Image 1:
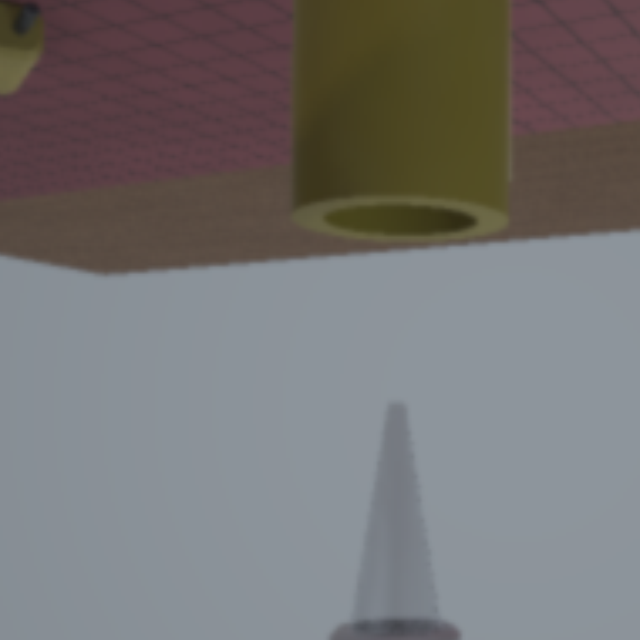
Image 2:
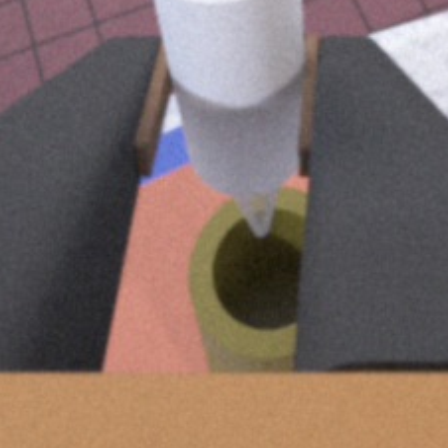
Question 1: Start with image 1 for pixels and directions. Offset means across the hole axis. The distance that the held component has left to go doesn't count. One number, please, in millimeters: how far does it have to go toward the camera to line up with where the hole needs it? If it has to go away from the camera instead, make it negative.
-3.4 mm
